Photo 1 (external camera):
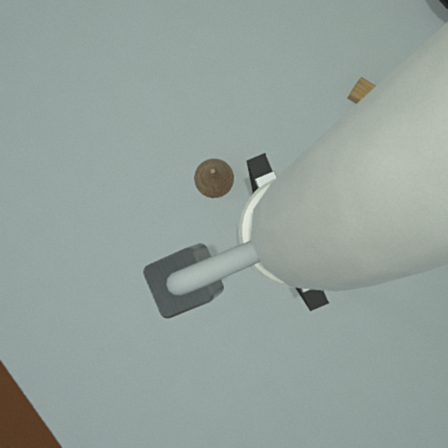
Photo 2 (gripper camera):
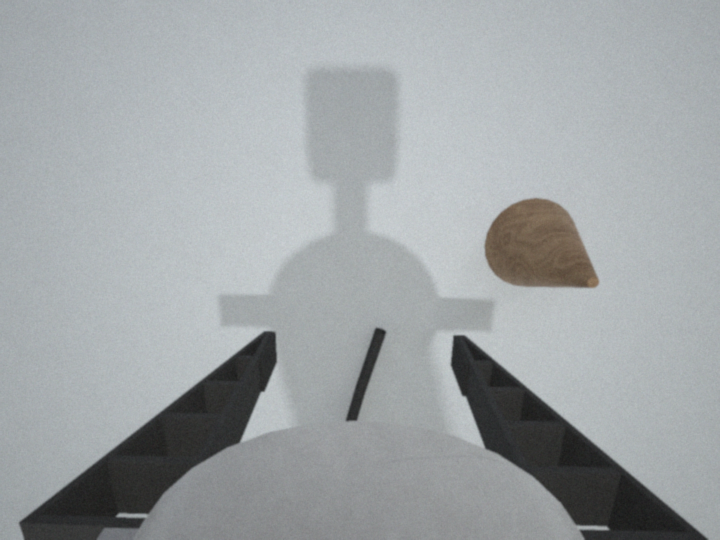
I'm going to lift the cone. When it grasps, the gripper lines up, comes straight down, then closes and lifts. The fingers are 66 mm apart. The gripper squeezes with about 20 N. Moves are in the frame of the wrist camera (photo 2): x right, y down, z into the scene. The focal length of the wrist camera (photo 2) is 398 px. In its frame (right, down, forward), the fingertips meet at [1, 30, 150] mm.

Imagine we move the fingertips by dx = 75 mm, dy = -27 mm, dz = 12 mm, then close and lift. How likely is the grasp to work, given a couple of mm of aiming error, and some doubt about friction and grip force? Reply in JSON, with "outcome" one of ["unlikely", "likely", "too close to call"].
{"outcome": "too close to call"}
